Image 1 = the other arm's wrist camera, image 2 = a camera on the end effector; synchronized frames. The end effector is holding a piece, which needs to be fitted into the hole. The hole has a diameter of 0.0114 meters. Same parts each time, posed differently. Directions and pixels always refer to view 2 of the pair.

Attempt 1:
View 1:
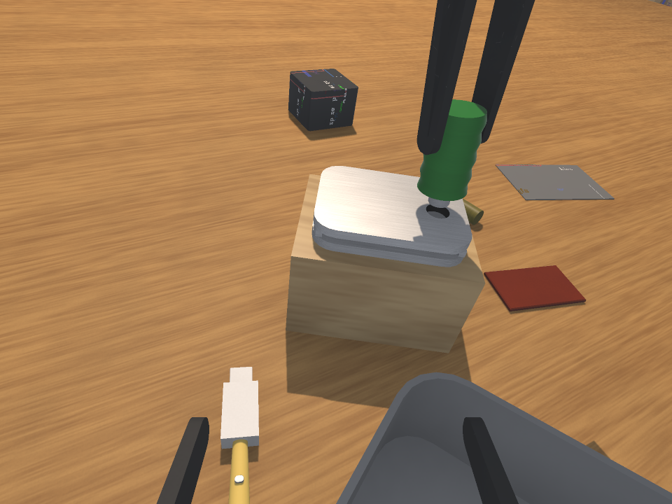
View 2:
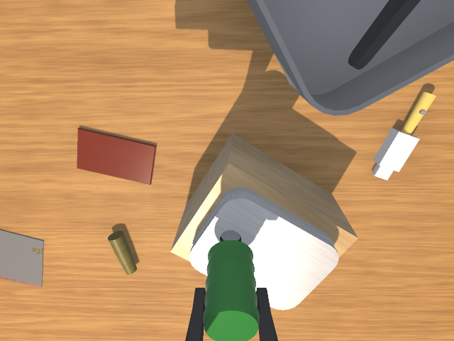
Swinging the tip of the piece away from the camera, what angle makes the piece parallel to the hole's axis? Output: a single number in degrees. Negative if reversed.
5
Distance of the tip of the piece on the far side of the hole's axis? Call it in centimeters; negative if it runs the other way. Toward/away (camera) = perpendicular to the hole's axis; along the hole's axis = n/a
0.1
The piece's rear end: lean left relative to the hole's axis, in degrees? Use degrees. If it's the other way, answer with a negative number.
-3
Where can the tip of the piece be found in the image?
[230, 246]
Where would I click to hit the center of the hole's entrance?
[230, 239]
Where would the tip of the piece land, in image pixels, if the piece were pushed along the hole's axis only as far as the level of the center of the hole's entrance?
[230, 241]
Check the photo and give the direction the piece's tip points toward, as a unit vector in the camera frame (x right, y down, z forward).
[0.00, -0.48, 0.87]

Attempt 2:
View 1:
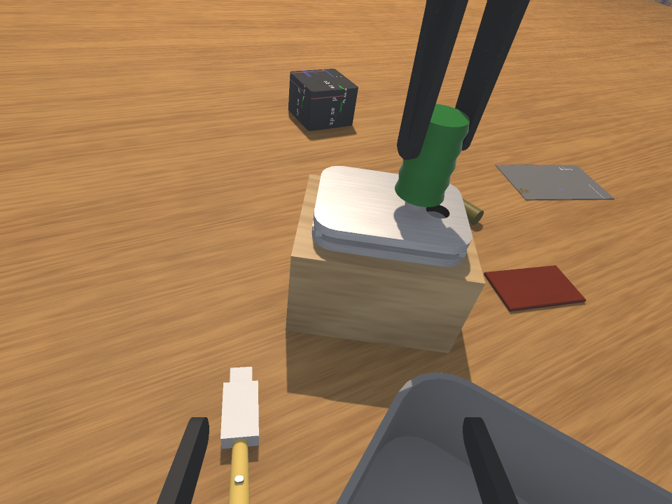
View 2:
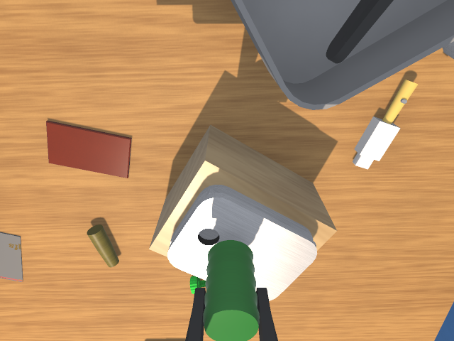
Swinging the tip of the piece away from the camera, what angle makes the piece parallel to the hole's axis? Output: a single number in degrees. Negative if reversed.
0
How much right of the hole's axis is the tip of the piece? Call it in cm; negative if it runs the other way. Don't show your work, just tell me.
1.1
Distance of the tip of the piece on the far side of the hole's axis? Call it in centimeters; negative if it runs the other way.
0.4
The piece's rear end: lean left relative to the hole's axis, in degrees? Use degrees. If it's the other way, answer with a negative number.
0
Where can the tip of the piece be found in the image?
[230, 246]
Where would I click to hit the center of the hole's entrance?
[208, 237]
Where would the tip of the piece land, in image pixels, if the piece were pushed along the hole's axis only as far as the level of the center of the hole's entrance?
[230, 243]
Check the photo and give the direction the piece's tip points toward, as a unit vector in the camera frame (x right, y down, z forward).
[0.00, -0.47, 0.88]

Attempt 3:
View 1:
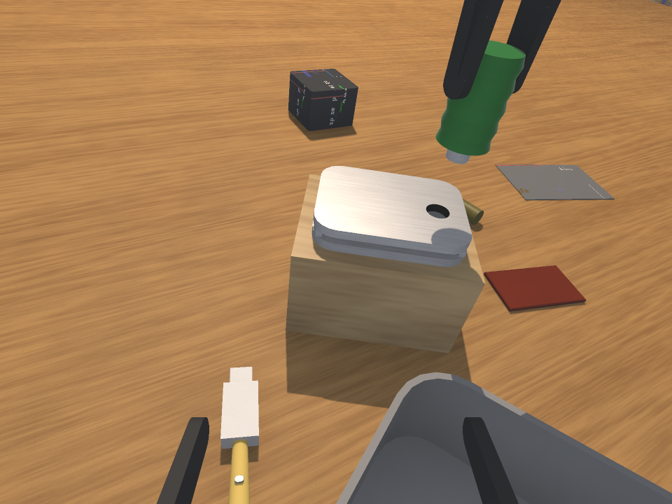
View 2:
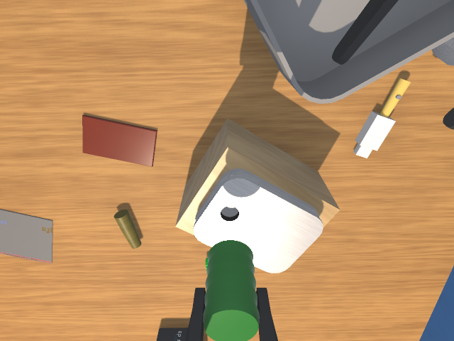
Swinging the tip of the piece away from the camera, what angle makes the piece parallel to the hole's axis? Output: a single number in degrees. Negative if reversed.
0
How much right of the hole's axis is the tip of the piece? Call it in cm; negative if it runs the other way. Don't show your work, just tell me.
0.0
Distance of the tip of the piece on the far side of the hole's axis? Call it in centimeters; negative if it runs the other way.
0.0
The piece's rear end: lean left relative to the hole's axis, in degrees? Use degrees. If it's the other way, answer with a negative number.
0
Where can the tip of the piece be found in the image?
[230, 246]
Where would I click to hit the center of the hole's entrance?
[229, 213]
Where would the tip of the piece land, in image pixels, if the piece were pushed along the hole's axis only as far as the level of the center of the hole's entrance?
[229, 213]
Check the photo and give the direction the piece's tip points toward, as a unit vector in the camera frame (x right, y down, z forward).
[0.00, -0.47, 0.88]

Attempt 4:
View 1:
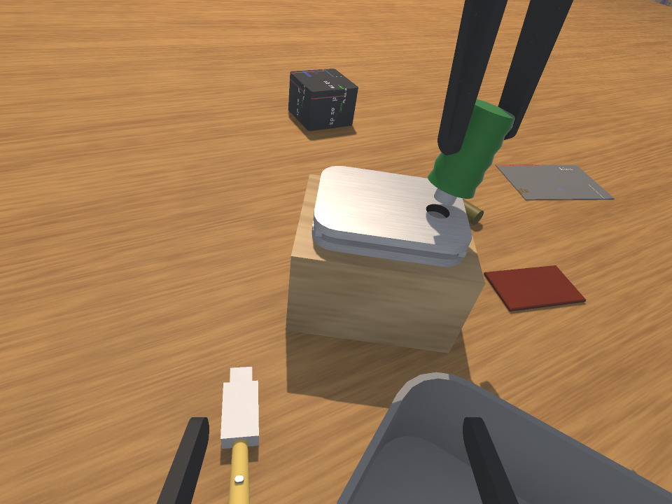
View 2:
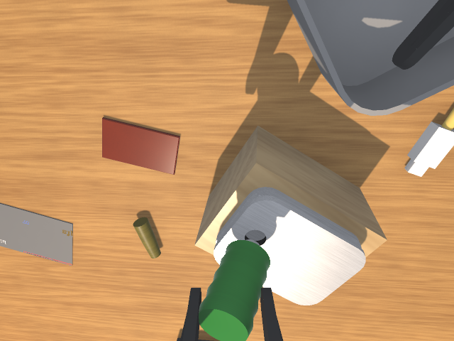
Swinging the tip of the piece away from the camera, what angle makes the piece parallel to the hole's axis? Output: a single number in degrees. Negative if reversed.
2
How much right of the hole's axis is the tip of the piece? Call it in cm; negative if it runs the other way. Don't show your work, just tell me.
-0.2
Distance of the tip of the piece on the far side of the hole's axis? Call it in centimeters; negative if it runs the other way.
0.1
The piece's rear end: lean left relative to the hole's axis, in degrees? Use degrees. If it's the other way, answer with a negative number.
13
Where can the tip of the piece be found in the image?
[251, 246]
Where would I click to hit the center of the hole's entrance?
[255, 238]
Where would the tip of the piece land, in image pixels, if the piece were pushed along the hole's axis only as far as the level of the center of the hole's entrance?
[251, 239]
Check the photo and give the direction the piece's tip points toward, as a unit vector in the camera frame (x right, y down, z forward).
[0.32, -0.50, 0.81]

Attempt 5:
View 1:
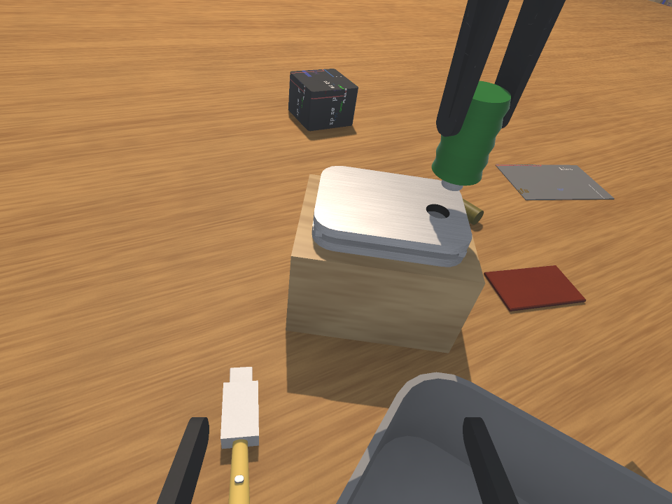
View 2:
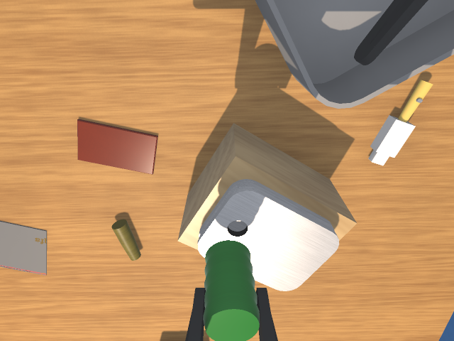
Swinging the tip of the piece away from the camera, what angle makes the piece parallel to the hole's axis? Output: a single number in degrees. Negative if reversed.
-1
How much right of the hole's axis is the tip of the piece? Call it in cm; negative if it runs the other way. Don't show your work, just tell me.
-0.6
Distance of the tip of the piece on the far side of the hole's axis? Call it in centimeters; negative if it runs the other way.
0.2
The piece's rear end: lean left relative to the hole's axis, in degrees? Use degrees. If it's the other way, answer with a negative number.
-2
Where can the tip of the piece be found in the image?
[227, 247]
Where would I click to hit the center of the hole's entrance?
[237, 228]
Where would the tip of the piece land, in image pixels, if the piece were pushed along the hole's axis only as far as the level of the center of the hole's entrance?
[227, 232]
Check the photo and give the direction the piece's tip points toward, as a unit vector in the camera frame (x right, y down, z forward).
[-0.04, -0.46, 0.89]

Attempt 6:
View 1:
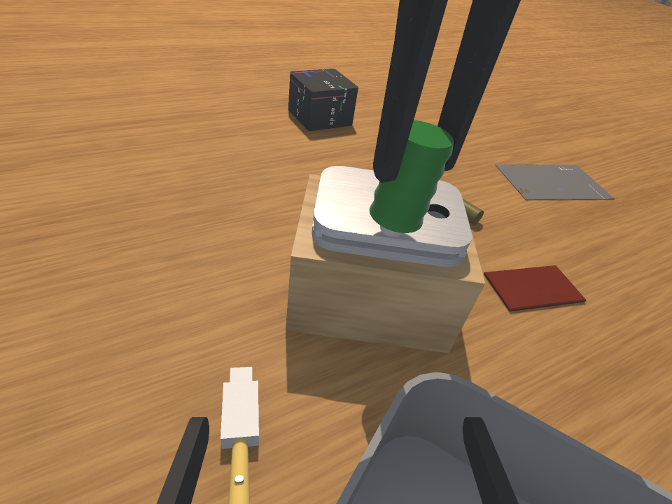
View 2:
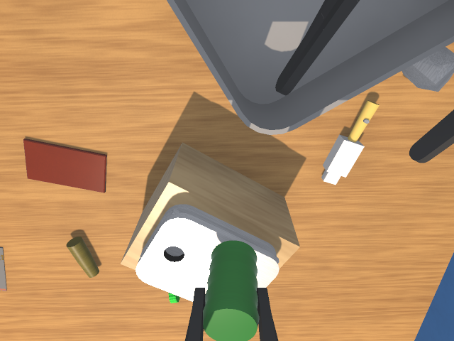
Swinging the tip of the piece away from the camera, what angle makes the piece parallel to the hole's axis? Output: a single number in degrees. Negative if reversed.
-1
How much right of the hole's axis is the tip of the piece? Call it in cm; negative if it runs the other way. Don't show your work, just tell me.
3.2
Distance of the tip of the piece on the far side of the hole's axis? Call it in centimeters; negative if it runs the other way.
-1.2
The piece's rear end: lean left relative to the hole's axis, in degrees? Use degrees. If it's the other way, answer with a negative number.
4
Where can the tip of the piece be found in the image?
[234, 247]
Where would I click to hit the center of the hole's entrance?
[173, 254]
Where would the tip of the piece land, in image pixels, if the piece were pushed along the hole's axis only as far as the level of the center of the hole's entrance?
[234, 242]
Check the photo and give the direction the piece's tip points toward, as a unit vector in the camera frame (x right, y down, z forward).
[0.06, -0.46, 0.89]
